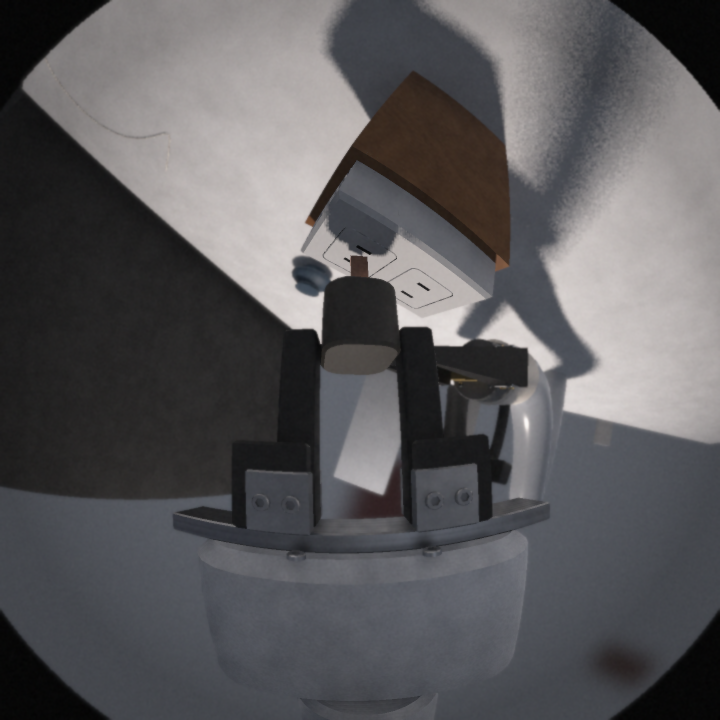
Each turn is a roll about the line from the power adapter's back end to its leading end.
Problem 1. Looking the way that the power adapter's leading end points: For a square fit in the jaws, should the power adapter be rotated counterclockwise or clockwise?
counterclockwise
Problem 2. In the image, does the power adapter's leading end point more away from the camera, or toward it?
away
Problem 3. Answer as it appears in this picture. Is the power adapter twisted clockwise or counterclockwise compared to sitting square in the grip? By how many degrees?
clockwise, 8.9°
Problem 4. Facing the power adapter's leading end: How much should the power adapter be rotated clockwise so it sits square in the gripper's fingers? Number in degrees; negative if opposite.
8.9
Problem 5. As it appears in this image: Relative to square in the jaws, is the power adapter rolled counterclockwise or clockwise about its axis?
clockwise
